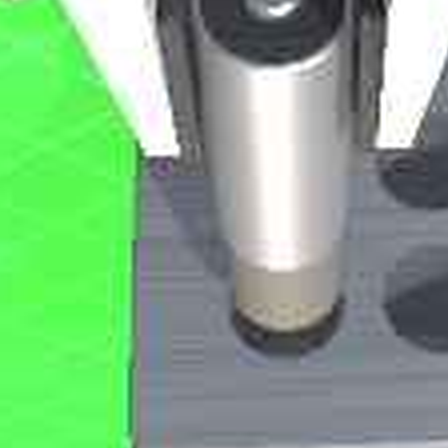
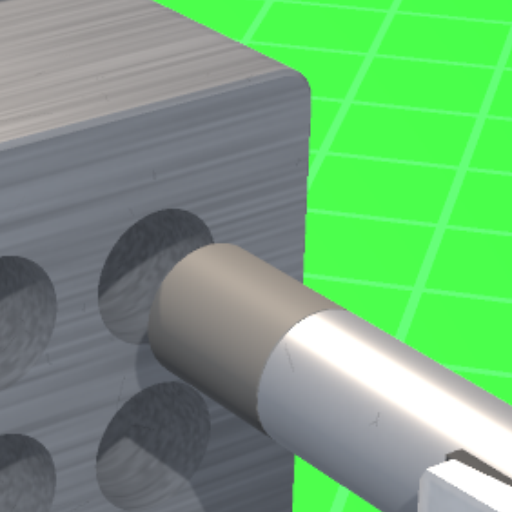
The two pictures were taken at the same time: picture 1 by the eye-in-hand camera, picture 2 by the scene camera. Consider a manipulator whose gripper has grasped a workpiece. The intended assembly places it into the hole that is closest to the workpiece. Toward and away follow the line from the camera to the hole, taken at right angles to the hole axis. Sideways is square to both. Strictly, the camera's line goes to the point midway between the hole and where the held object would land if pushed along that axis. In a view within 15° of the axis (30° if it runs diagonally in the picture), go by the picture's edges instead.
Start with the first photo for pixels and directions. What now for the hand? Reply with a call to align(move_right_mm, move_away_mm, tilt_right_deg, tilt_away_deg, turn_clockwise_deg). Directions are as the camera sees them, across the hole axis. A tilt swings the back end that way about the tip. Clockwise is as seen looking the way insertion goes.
align(-0.1, -0.1, 0, 0, 0)

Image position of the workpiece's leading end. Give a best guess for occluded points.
(285, 277)

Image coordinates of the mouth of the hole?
(285, 303)

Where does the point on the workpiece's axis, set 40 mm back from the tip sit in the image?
(274, 34)

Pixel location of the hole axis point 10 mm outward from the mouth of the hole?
(283, 259)

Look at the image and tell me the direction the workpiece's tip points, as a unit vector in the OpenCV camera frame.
[0.01, 0.50, 0.86]

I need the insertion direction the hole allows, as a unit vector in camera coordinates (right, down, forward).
[0.01, 0.50, 0.86]

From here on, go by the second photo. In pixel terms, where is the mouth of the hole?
(157, 277)

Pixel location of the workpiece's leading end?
(202, 307)

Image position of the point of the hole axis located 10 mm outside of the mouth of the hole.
(239, 327)

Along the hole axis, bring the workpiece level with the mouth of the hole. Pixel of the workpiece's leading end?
(156, 279)

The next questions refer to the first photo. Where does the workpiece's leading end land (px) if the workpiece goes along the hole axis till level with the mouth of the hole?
(286, 301)
